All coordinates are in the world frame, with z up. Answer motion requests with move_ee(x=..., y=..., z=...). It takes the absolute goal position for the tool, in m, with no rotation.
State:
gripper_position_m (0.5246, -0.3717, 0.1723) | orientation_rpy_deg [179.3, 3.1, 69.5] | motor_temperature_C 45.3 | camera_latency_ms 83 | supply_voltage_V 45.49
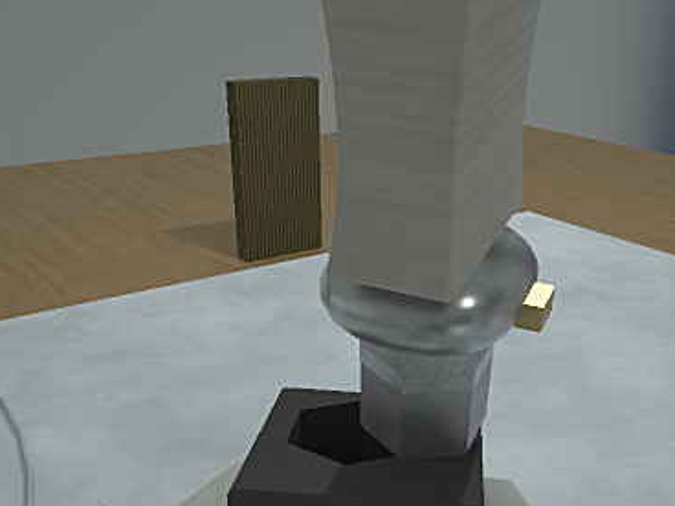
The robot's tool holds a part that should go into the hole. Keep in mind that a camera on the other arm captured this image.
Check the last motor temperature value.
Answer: 45.3 C
